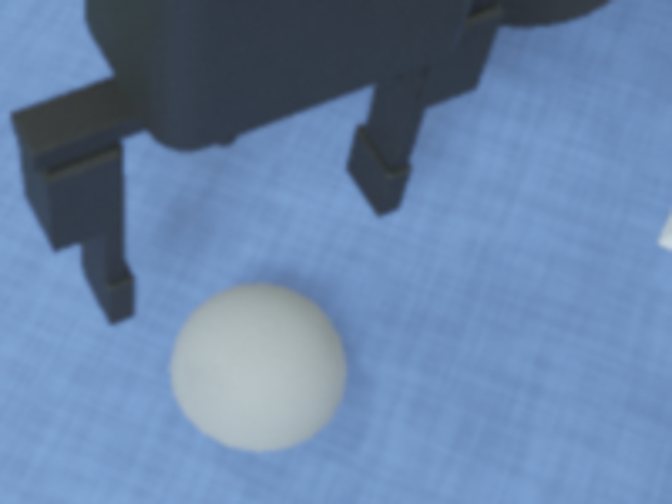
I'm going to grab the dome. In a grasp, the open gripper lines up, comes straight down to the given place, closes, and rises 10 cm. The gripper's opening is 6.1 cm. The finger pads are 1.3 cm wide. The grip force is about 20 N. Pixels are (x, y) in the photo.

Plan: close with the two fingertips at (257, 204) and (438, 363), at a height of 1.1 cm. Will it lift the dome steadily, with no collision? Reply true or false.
false
